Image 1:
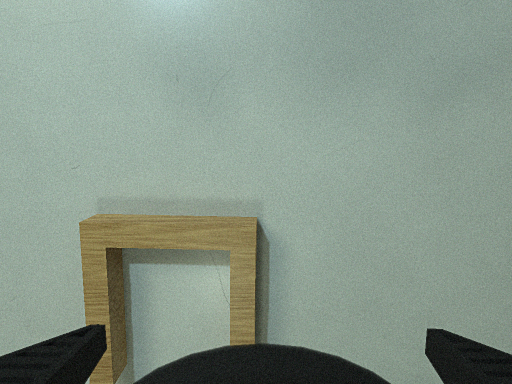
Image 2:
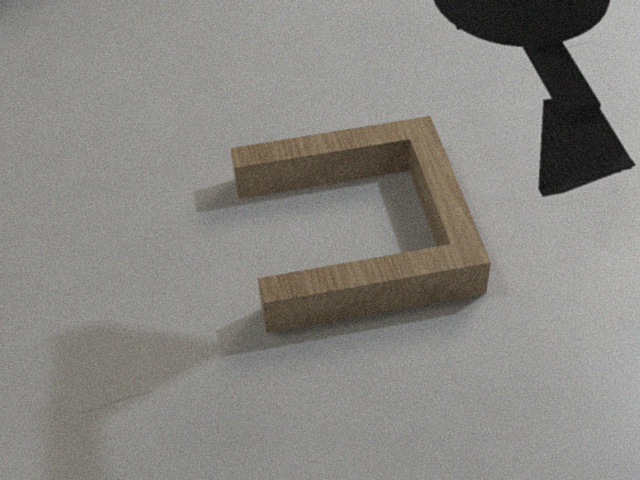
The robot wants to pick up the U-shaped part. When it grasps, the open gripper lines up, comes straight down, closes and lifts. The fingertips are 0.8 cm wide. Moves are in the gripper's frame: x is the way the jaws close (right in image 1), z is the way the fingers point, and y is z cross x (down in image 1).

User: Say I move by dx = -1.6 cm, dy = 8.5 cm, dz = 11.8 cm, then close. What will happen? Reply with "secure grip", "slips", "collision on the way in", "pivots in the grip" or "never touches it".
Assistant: secure grip

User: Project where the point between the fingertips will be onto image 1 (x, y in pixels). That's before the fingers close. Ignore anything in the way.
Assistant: (240, 354)

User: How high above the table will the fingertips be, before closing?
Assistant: 1.2 cm

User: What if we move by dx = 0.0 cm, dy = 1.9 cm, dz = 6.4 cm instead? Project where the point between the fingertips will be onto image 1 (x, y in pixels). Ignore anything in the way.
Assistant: (264, 300)

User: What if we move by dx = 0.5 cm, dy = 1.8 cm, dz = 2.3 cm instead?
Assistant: (277, 348)

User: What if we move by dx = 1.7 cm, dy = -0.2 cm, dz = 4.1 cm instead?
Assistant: (304, 278)

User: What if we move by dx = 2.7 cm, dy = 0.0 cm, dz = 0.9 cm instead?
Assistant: (348, 323)

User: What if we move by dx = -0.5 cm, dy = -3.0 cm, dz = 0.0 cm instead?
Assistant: (248, 243)
